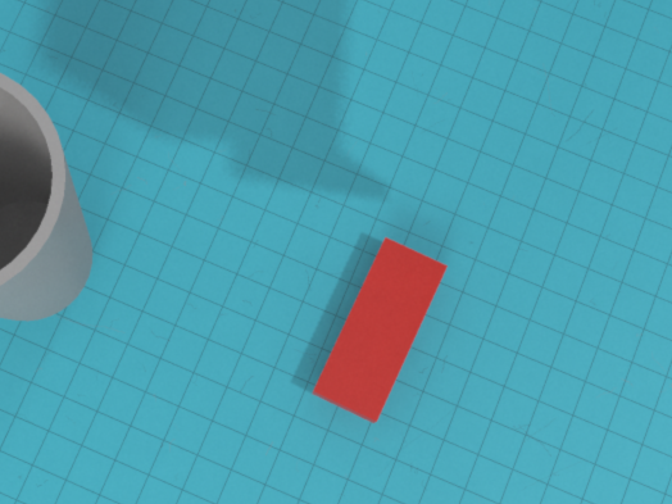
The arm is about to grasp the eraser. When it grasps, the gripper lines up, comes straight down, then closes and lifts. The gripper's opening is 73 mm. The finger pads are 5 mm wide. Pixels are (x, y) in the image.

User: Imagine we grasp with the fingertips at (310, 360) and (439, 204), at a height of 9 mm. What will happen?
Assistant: It slips out as the fingers close.
